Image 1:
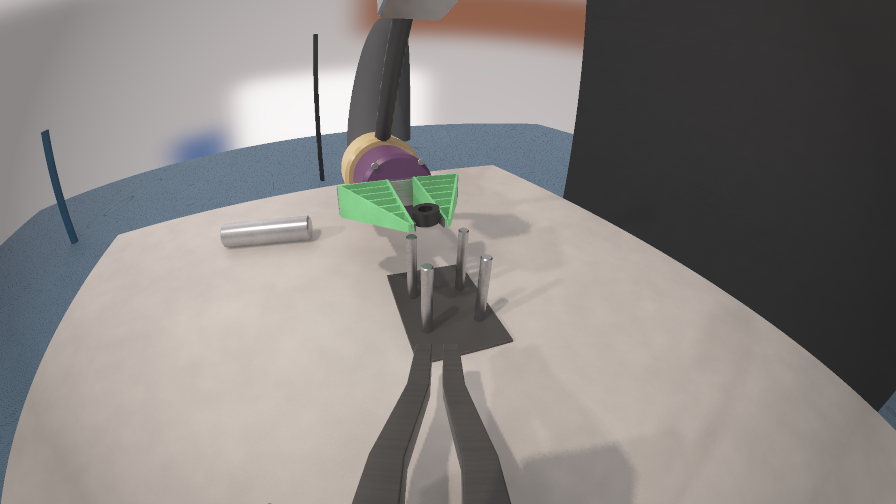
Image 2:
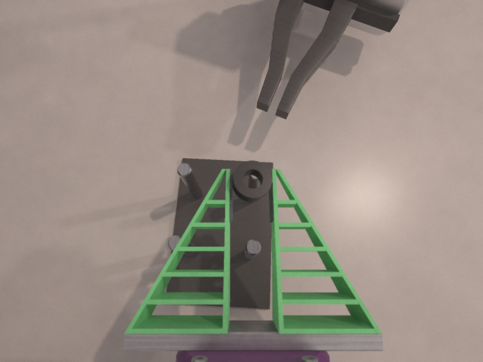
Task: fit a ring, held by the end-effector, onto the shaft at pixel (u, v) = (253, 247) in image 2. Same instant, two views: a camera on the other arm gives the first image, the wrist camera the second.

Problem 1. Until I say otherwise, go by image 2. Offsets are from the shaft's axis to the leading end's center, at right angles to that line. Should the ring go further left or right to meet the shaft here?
right
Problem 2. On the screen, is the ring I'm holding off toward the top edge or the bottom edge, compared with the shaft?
top
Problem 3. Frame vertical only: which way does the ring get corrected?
Toward the bottom
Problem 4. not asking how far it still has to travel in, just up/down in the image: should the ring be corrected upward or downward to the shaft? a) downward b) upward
a
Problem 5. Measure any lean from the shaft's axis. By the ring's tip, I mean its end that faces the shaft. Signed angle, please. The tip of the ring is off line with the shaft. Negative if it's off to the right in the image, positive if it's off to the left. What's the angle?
5°
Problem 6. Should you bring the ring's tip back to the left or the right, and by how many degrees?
The right, 5°
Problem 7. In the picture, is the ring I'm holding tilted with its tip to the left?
Yes
